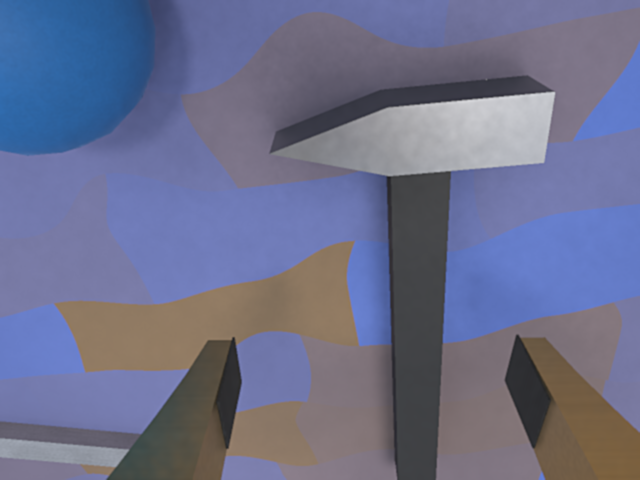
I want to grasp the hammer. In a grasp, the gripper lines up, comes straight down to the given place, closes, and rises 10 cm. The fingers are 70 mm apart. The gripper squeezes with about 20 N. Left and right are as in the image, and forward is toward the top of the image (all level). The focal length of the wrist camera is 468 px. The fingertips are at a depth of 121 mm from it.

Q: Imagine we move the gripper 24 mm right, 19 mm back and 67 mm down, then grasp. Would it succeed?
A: Yes.
